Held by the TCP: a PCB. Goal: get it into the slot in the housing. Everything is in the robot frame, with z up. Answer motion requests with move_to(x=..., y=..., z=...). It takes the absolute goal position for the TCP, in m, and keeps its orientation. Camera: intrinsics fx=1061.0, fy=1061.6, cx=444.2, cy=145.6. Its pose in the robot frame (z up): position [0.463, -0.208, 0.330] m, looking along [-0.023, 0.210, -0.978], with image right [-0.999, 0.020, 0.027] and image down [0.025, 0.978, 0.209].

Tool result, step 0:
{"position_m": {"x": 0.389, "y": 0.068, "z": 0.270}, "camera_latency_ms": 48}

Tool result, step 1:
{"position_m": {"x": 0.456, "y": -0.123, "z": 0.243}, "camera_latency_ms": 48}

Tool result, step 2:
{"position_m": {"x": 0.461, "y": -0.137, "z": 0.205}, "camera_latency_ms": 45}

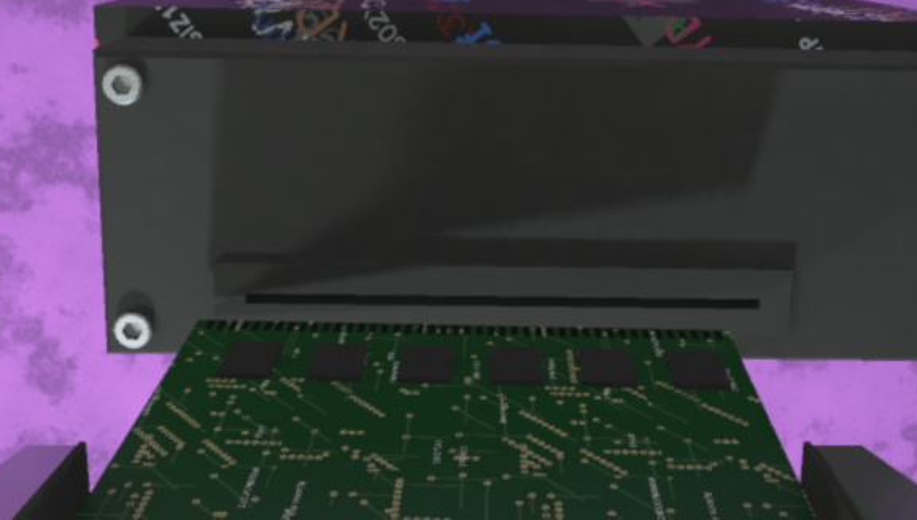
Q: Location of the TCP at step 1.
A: {"x": 0.456, "y": -0.123, "z": 0.243}

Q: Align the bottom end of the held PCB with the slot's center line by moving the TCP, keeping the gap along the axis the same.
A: move_to(x=0.453, y=-0.140, z=0.205)

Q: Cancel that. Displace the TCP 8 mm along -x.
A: move_to(x=0.453, y=-0.137, z=0.205)
